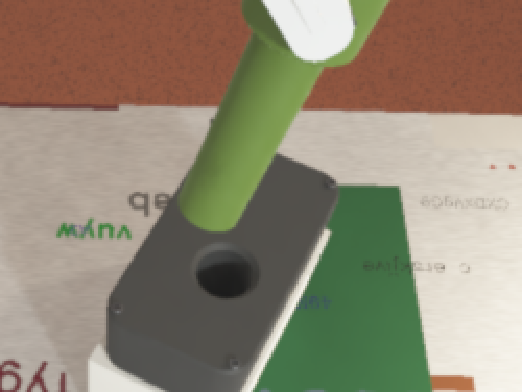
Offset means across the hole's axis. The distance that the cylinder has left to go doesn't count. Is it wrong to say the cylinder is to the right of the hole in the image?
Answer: Yes

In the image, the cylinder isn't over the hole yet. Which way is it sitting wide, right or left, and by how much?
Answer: Left, 11 mm

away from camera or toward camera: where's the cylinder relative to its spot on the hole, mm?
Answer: toward camera, 6 mm

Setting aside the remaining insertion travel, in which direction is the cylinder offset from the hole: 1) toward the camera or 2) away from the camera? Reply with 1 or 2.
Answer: 1

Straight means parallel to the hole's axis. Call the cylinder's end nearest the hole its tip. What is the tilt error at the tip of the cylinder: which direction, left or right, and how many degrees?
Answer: Left, 11°

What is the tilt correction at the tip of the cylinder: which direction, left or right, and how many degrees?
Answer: Right, 11°

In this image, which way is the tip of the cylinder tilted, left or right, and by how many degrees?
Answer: Left, 11 degrees

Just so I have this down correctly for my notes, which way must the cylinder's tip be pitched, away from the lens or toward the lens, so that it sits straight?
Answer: Away

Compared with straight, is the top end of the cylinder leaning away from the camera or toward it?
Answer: Away

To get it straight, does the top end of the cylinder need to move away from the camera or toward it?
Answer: Toward
